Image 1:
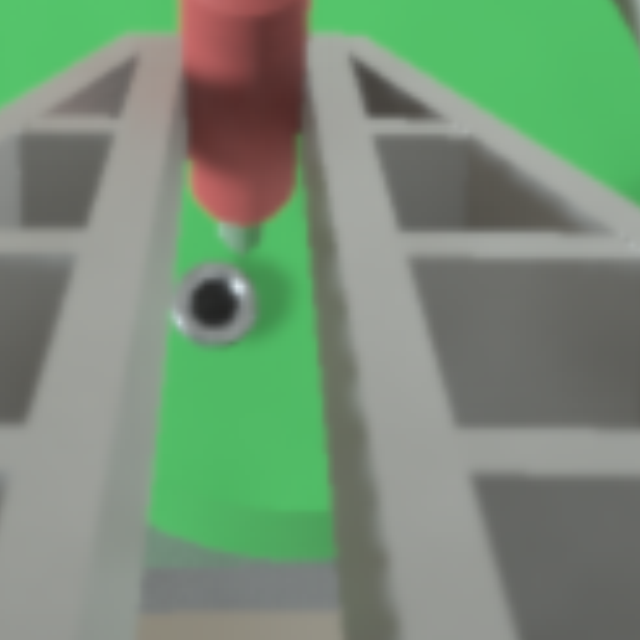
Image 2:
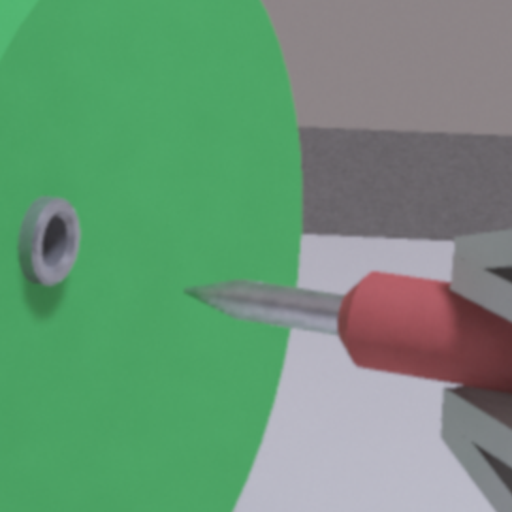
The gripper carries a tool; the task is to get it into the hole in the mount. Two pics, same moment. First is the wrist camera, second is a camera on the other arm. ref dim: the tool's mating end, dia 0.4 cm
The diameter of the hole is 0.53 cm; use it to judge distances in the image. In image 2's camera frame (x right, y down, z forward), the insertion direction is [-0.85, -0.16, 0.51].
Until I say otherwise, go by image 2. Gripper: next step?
Move the tool 2.8 mm up in the image and 0.7 mm towards the camera. Then slide it straight in.
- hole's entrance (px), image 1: (214, 300)
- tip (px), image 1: (242, 252)
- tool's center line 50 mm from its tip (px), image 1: (244, 16)
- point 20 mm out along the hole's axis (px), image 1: (211, 234)
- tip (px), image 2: (185, 290)
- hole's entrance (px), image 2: (58, 242)
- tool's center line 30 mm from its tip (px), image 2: (465, 335)
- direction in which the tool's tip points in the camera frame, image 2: [-0.85, -0.16, 0.51]
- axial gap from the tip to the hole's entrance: 15.0 mm
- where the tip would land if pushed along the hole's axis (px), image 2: (57, 270)
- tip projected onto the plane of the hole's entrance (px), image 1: (241, 300)
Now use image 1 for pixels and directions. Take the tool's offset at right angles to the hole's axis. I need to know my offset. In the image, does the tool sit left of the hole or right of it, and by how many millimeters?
Right of it, 2.9 mm
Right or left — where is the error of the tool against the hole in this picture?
Right
